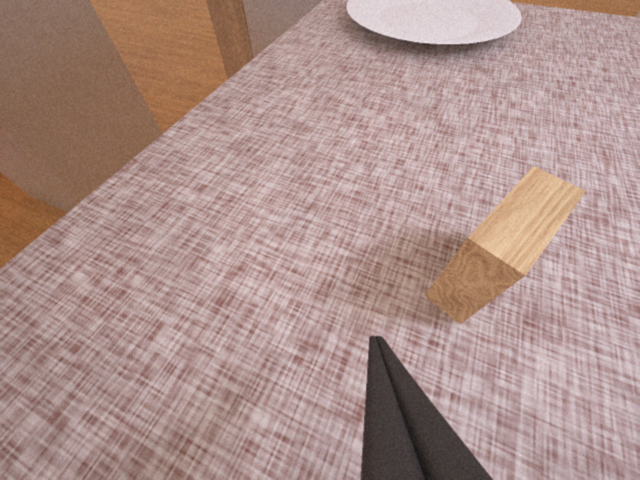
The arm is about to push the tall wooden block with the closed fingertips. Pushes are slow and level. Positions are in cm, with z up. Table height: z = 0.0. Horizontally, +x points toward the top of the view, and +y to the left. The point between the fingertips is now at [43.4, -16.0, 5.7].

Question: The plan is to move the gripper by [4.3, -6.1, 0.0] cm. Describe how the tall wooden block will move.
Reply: It slides along with almost no turn.

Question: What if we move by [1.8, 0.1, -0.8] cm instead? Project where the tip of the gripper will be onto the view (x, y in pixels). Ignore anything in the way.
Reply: [365, 303]

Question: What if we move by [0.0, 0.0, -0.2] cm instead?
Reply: [374, 343]

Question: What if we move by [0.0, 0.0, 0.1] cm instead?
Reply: [375, 341]

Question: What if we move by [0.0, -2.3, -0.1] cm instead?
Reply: [433, 342]
